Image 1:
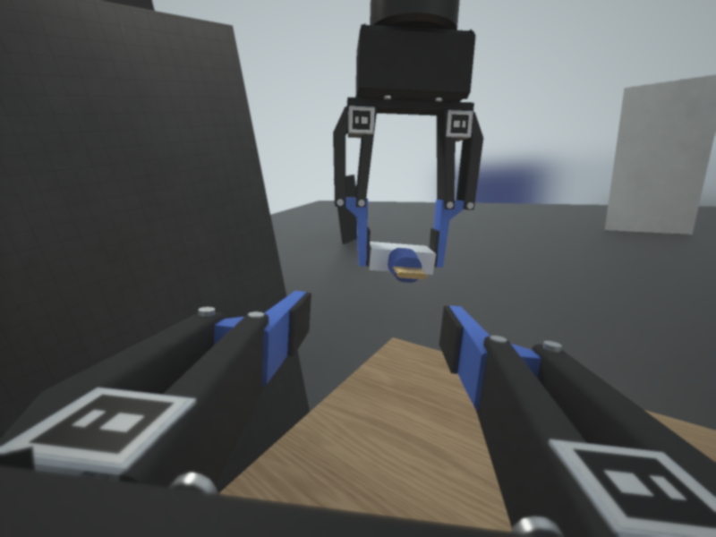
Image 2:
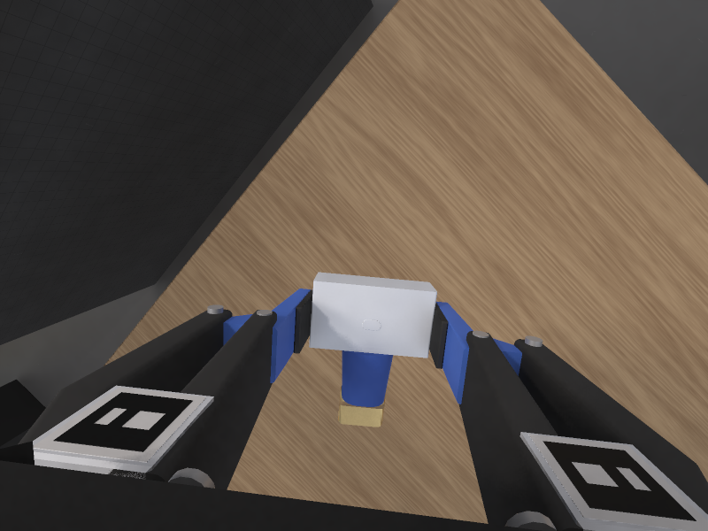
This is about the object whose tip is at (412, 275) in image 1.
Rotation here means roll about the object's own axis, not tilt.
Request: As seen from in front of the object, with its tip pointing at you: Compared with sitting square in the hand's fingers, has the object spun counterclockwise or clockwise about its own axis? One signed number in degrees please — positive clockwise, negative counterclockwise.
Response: 3
